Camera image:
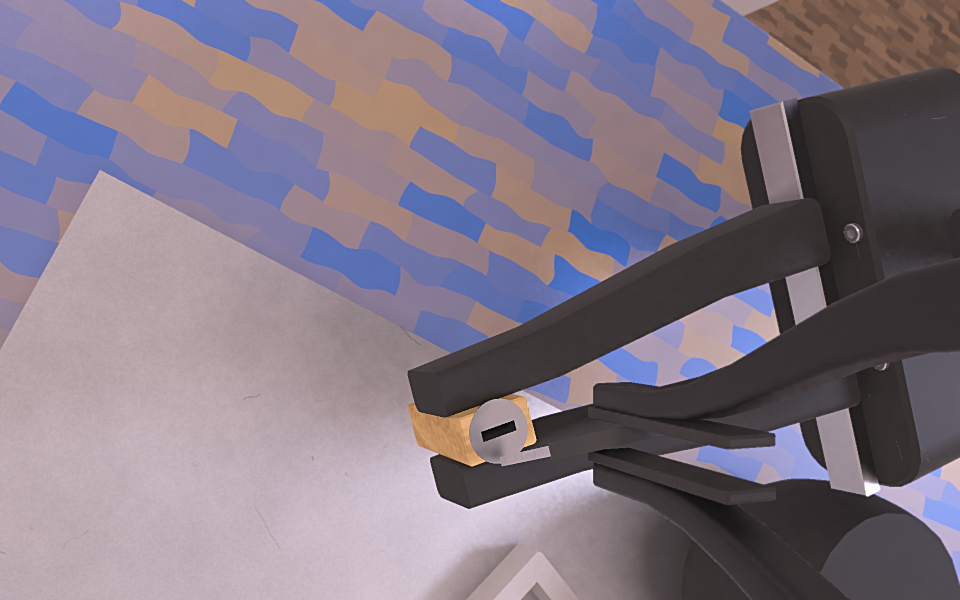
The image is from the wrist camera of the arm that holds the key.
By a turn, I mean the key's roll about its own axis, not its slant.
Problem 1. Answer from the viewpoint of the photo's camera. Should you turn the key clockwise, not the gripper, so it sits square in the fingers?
yes
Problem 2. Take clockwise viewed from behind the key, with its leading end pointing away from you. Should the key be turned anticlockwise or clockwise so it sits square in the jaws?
clockwise
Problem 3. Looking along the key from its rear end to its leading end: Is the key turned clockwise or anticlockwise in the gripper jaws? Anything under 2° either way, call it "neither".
anticlockwise
